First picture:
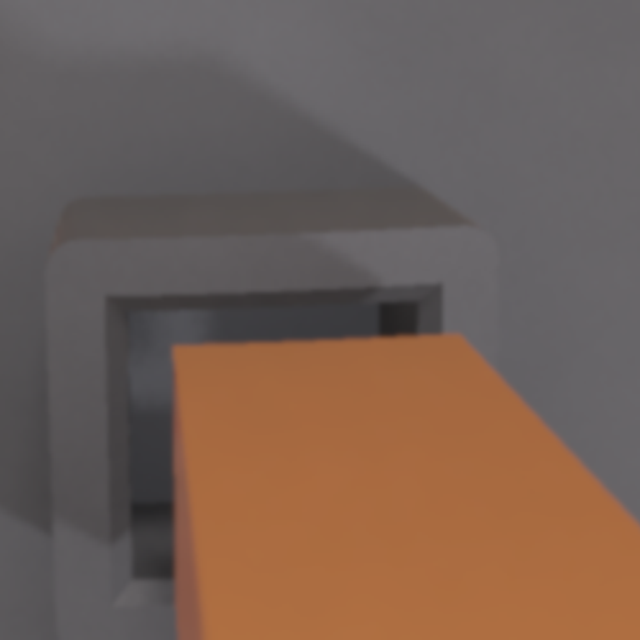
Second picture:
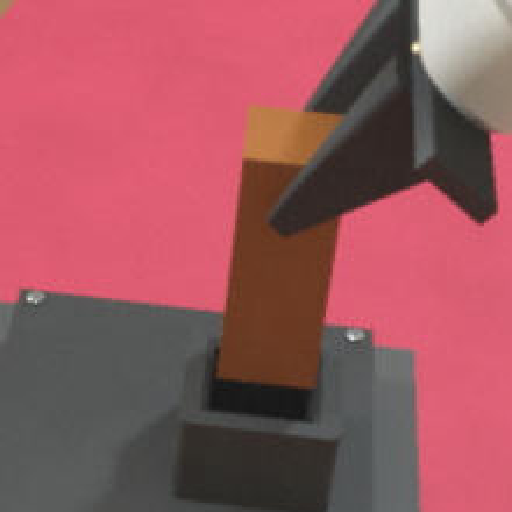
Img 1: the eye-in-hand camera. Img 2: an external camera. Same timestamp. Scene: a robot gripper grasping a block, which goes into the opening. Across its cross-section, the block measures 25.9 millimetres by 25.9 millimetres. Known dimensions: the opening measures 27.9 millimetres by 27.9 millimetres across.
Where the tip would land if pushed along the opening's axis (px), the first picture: [308, 453]
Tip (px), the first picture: [316, 475]
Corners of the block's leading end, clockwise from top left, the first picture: [173, 345], [459, 333], [451, 592], [175, 607]

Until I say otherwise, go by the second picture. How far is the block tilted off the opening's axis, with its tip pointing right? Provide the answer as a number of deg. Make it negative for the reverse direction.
0

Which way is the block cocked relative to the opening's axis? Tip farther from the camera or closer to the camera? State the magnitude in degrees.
0 deg
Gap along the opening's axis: 7 mm
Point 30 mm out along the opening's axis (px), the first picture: [314, 574]
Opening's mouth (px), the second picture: [263, 379]
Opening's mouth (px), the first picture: [276, 451]
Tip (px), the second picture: [267, 353]
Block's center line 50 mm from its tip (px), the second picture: [288, 199]
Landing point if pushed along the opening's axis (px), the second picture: [265, 372]
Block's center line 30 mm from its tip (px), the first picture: [366, 608]

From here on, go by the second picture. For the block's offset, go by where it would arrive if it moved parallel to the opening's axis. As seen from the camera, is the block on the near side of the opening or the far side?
far

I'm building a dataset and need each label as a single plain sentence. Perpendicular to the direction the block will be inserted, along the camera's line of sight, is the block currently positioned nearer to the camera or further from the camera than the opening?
It is positioned further from the camera.
